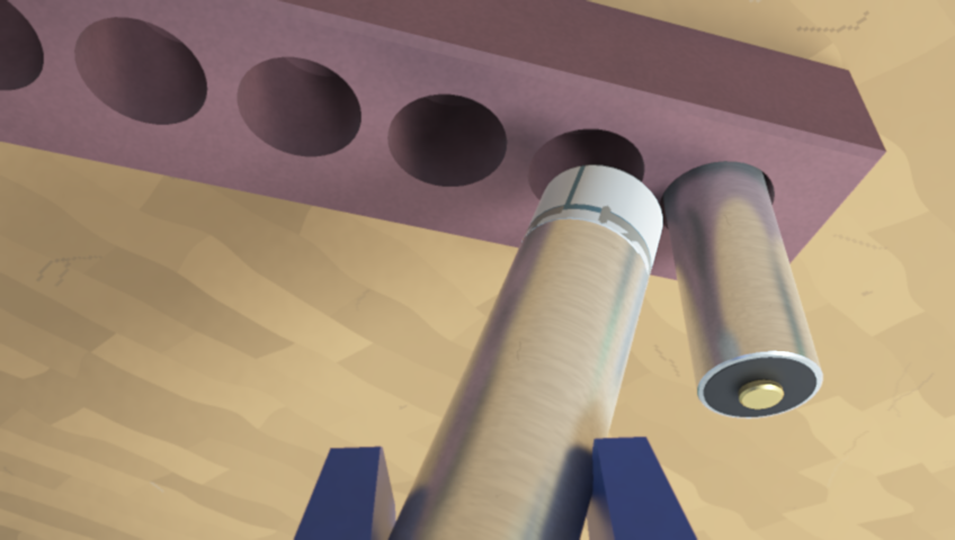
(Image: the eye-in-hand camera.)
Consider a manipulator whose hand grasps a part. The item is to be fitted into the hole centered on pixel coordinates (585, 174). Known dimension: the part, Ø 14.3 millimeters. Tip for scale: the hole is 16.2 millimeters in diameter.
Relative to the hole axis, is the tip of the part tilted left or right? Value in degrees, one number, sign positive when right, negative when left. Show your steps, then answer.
Tip at (600, 214)
30 mm back along its center line: (530, 413)
If it were straight, that would be at (623, 445)
The difference has a component of 88.6 px left
At about 10.98 px/mm, that's 88.6 / 10.98 = 8.1 mm
Its tail end leans asin(8.1 / 30) = 16° that way, so its tip points right
Answer: 16
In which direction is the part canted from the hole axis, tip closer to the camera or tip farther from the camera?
Farther
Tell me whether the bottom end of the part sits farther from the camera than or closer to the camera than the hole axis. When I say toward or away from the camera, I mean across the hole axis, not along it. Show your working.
Tip at (600, 214), hole at (585, 174)
Gap along the axis ≈ 17.0 mm
Pushed straight in, it lands at (591, 122)
Its miss has a component of 50.6 px closer to the camera
Scale that way ≈ 5.66 px/mm
Offset = 50.6 / 5.66 = 8.9 mm
Answer: Closer
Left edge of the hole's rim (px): (528, 180)
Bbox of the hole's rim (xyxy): [528, 128, 644, 215]
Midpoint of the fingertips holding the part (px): (489, 473)
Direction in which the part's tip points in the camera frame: [0.32, -0.65, 0.69]
